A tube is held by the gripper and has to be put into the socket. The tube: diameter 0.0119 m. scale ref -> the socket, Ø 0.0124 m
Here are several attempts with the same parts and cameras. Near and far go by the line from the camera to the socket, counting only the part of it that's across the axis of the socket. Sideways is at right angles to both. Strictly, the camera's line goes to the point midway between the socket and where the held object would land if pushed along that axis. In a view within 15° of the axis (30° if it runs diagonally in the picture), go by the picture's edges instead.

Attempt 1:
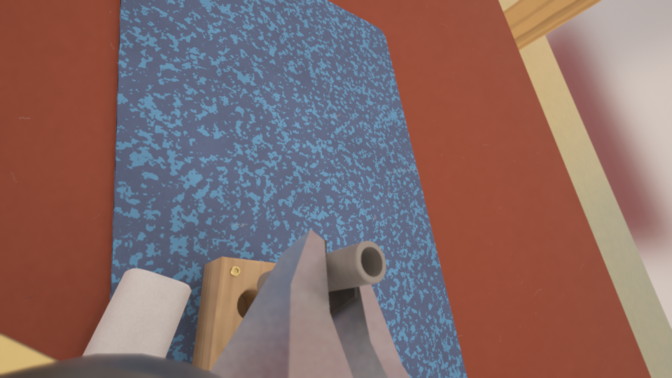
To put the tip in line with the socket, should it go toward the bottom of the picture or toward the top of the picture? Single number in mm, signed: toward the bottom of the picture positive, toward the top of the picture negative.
5.6
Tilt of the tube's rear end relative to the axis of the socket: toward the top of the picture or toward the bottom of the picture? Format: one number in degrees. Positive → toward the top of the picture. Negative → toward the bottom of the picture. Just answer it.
0
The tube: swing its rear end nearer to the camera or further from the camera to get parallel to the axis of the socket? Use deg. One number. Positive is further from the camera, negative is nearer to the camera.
0

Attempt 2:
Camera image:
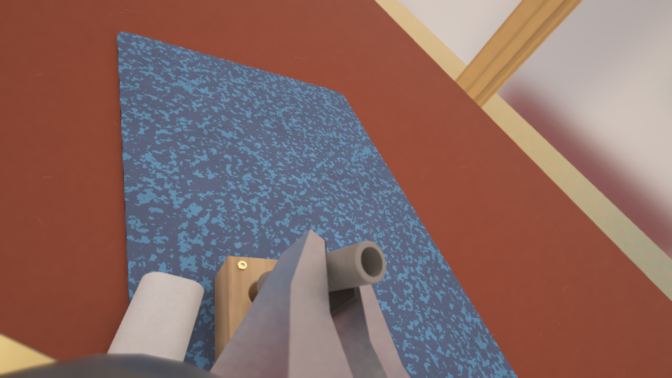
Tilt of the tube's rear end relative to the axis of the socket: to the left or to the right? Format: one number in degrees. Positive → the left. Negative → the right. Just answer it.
-18
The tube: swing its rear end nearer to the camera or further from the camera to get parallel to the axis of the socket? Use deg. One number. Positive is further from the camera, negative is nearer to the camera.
12

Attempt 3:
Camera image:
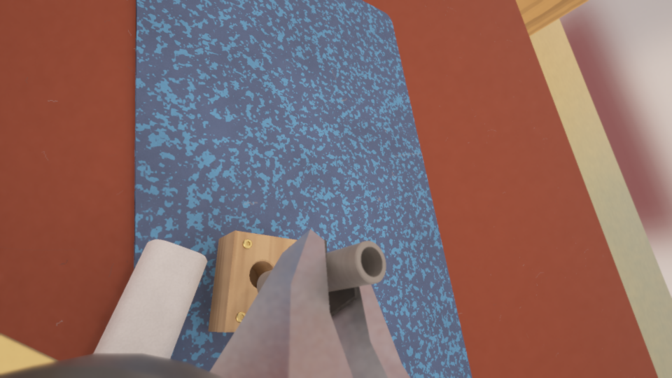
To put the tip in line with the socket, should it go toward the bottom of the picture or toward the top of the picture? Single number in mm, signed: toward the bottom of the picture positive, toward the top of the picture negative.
-5.0
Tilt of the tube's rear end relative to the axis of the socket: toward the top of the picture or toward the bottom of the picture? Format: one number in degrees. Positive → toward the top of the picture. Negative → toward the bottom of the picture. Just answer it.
2
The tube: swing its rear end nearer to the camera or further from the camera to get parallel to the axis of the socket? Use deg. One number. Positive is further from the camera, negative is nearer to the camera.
-2

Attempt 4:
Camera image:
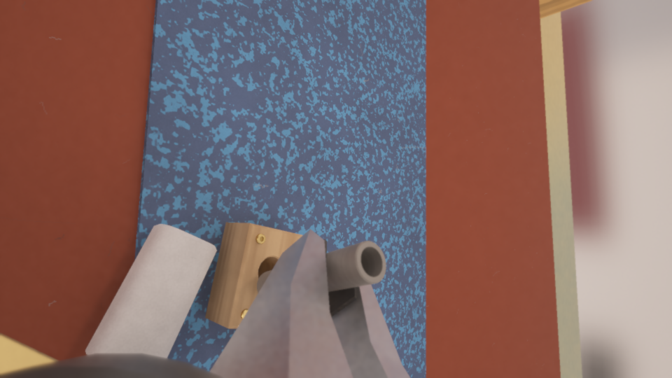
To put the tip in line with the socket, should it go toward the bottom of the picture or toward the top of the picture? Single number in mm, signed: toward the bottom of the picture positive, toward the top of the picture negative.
-5.7
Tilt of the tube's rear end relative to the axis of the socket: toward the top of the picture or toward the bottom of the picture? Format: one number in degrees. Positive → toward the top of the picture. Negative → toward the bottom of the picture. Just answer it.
13
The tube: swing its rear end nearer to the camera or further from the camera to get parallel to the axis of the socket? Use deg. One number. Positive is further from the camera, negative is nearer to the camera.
10
